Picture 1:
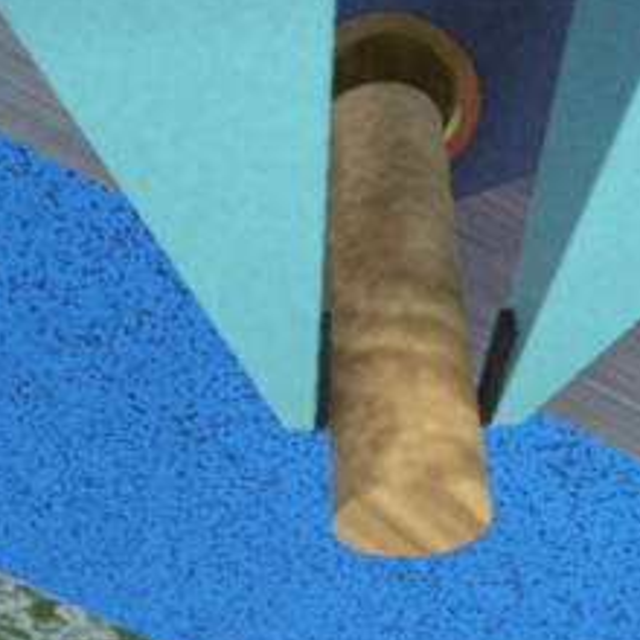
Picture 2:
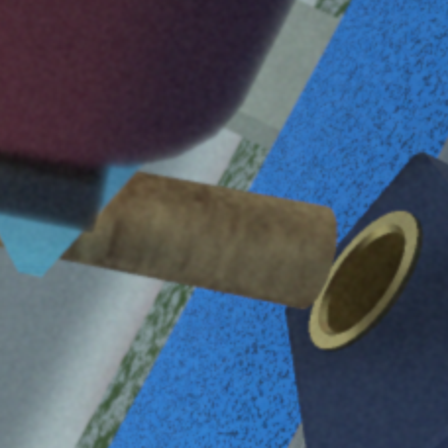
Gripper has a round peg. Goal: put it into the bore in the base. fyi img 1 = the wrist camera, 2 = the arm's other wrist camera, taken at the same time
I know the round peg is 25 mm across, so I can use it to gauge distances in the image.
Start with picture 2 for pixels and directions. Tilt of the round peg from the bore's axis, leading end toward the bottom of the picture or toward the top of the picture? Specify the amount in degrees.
up, 16°
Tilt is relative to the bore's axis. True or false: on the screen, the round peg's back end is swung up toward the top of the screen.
False
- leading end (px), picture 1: [379, 135]
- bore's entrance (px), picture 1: [388, 101]
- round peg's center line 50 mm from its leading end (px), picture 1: [396, 339]
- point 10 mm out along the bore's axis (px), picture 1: [380, 128]
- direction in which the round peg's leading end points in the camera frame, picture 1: [-0.02, -0.88, 0.47]
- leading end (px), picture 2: [312, 257]
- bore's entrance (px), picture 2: [359, 279]
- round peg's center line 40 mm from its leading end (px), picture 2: [144, 224]
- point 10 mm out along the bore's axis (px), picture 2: [320, 260]
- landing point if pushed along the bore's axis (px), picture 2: [357, 280]
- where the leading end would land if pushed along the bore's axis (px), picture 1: [388, 103]
